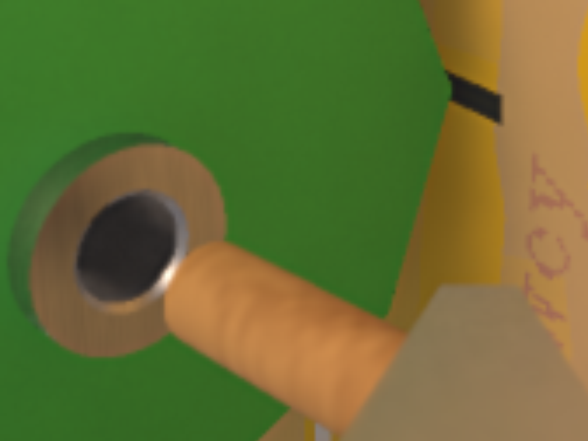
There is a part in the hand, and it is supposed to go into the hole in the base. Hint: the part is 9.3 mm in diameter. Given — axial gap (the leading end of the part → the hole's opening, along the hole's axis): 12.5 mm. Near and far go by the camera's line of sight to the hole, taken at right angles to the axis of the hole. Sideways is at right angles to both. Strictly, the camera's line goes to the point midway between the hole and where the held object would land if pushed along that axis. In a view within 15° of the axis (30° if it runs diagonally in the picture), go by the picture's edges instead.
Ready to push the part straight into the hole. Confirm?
Yes. It's lined up and straight, so push it straight in.
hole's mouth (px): (132, 251)
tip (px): (209, 292)
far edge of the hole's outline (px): (170, 274)
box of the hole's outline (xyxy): [81, 197, 181, 306]
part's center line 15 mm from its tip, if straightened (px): (316, 358)
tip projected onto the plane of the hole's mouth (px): (132, 245)
